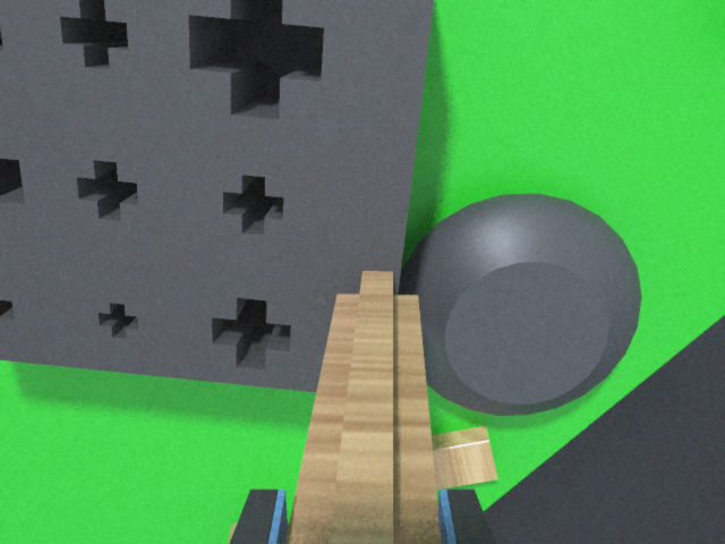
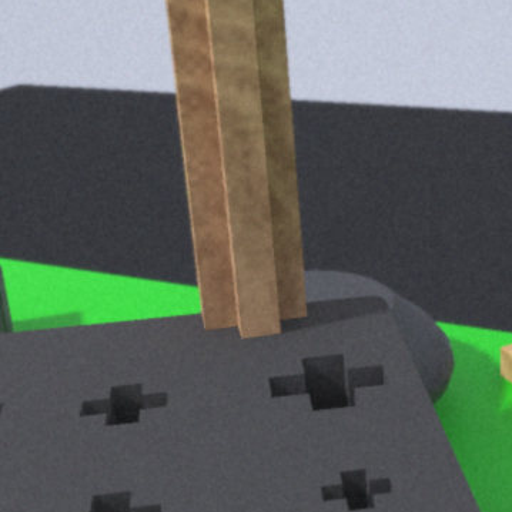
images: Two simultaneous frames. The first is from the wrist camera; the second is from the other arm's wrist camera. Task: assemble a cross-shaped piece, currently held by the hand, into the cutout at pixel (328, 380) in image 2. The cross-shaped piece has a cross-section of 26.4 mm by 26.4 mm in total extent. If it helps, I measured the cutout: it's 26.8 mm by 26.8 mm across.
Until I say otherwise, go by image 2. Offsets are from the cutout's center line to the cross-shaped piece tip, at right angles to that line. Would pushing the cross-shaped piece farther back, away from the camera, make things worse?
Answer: Yes
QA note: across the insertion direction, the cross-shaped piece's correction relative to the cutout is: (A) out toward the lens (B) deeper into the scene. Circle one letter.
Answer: A
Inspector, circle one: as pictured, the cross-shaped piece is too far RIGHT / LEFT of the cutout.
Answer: Left
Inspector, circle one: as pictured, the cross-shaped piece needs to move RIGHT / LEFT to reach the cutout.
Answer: Right
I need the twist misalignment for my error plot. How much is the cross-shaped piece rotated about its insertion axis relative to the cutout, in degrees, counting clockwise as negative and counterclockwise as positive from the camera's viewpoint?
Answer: 5.1°
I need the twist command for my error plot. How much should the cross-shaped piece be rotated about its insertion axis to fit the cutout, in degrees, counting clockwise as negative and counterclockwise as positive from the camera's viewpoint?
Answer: -5.1°
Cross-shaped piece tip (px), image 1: (377, 308)
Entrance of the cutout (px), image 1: (251, 334)
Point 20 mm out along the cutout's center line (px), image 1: (236, 366)
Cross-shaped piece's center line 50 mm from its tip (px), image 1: (372, 396)
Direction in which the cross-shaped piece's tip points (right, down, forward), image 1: [0.05, -0.38, 0.92]
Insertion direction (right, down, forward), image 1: [0.05, -0.38, 0.92]
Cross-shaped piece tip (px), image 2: (254, 316)
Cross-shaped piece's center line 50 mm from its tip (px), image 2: (236, 129)
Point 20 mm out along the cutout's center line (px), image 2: (323, 300)
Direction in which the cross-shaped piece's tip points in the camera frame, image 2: [0.04, 0.93, 0.38]
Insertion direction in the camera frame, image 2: [0.04, 0.93, 0.38]
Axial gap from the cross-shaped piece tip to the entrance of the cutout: 0 mm
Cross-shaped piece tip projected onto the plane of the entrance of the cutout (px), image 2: (254, 316)
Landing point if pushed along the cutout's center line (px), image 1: (377, 307)
